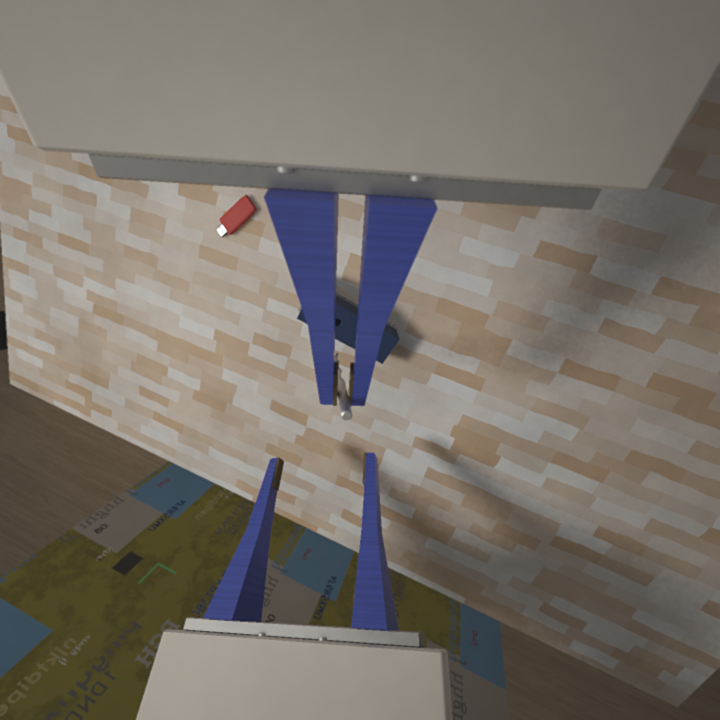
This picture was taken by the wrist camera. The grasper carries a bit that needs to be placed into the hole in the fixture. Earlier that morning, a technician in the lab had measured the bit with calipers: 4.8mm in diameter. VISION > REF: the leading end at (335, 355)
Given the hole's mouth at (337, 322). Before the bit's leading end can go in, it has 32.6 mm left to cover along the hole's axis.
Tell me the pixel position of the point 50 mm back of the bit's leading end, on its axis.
(342, 395)

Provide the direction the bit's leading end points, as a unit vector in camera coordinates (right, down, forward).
[-0.14, -0.39, 0.91]

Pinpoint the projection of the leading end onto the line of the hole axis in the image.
(335, 342)

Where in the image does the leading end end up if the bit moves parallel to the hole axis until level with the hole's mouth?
(337, 334)

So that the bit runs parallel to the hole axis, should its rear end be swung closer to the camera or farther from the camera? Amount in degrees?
farther, 4°

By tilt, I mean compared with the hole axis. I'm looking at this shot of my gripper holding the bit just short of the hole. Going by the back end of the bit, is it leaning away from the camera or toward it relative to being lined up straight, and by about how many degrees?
Toward the camera, 4°

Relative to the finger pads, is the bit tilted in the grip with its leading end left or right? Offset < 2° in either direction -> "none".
left

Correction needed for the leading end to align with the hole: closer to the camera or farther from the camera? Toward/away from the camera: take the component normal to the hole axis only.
closer

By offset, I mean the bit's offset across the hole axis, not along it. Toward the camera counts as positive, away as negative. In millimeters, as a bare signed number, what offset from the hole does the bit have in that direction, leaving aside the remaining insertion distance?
-8

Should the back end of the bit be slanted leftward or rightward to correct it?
It should be slanted leftward.
